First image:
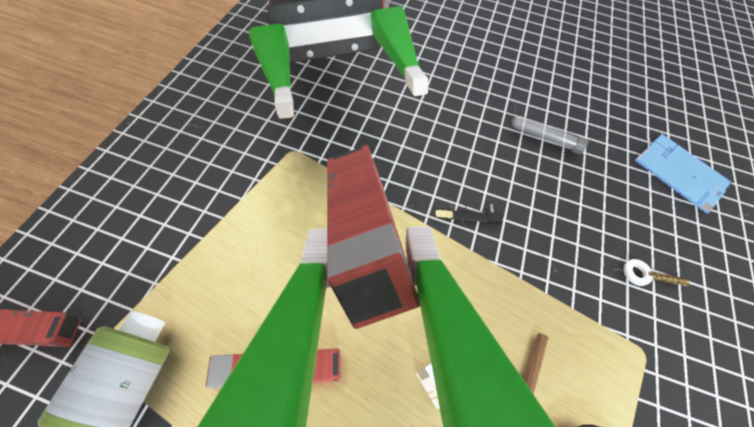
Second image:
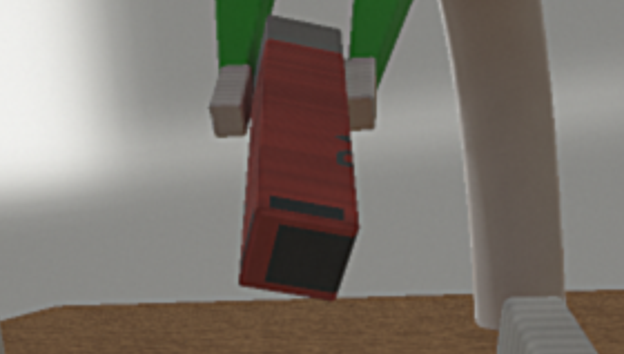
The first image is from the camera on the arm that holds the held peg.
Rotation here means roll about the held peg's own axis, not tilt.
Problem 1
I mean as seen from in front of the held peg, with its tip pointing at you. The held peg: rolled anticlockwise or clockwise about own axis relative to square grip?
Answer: Clockwise
